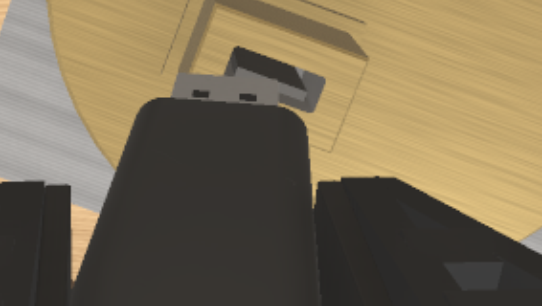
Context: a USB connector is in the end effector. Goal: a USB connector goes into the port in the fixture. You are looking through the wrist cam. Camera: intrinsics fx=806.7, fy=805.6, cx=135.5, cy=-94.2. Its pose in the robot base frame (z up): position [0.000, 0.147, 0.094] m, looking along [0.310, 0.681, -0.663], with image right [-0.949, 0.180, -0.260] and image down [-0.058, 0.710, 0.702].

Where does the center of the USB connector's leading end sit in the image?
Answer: (226, 92)
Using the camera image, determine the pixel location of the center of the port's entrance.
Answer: (273, 79)
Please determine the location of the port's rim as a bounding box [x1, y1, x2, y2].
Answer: [220, 44, 327, 114]
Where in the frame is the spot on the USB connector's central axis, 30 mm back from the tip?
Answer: (205, 245)
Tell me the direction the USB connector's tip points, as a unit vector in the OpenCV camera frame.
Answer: [0.17, -0.21, 0.96]
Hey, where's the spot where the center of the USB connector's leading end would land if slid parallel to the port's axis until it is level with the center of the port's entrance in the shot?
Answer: (222, 72)
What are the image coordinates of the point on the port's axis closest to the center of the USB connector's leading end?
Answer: (282, 100)
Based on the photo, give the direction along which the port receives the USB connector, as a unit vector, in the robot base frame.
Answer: [0.27, 0.61, -0.75]
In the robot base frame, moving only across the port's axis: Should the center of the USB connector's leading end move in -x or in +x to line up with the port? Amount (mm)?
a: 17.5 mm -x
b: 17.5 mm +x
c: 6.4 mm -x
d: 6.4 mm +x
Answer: c
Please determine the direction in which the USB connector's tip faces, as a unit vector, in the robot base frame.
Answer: [0.15, 0.54, -0.83]
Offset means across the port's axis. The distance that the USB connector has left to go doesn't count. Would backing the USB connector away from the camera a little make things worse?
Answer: No
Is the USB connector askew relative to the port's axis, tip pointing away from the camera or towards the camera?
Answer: towards
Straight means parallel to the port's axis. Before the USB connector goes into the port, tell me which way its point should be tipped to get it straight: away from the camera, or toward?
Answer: Away
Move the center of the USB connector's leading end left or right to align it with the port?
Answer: right
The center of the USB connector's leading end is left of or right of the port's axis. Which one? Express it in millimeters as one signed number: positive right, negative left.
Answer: -6.1
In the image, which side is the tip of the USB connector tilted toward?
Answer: Right
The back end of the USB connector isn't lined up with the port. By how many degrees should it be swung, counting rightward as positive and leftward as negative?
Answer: +8°
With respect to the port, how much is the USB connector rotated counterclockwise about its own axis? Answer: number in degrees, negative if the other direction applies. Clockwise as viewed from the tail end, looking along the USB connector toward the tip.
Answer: 19
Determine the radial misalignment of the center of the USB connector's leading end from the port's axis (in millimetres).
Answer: 6.6 mm
